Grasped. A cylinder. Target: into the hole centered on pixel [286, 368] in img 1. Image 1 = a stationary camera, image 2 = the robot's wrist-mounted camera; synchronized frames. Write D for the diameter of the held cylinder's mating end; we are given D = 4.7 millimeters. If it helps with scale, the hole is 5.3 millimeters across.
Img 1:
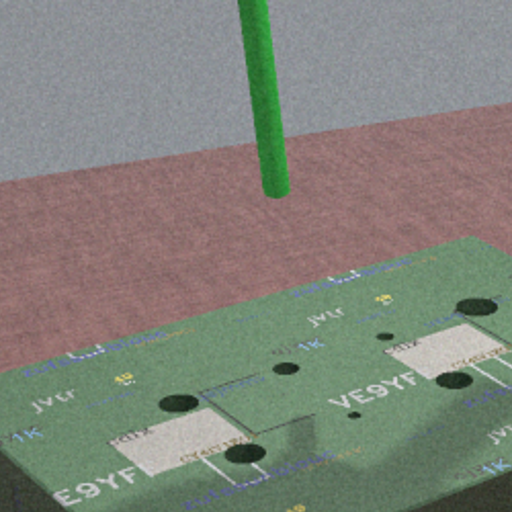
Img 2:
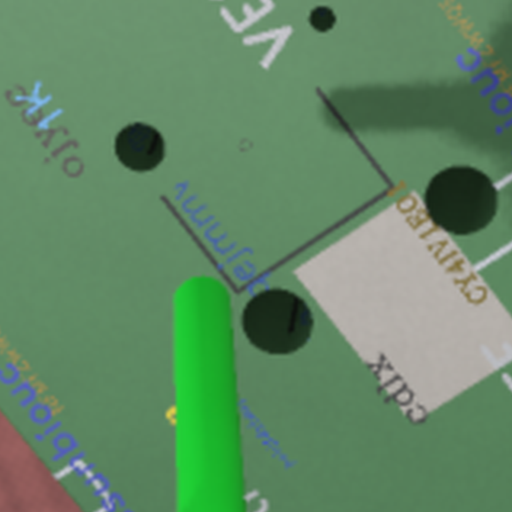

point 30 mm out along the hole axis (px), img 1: x=276, y=225
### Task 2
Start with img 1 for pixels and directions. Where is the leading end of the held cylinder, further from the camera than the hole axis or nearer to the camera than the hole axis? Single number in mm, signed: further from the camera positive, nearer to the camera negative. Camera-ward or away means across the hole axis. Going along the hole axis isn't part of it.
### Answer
-11.3
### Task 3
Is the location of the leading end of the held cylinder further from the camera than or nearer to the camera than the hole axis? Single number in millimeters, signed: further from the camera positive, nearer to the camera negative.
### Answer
-11.3
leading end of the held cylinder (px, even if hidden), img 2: x=202, y=300
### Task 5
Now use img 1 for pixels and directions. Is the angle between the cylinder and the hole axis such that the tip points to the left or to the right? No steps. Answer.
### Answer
right
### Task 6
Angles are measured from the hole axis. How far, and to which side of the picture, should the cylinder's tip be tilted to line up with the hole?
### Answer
3° to the left
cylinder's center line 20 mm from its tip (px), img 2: x=207, y=420
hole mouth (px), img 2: x=139, y=147
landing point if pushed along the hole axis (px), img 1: x=289, y=396
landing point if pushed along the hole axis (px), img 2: x=249, y=135
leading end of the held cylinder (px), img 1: x=277, y=193
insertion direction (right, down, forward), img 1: [-0.05, 0.85, 0.52]
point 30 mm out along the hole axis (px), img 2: x=91, y=262
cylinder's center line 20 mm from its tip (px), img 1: x=263, y=89
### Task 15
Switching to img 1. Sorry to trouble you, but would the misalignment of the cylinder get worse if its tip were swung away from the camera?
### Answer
Yes
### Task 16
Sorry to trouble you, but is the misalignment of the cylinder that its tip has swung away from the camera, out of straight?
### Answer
Yes
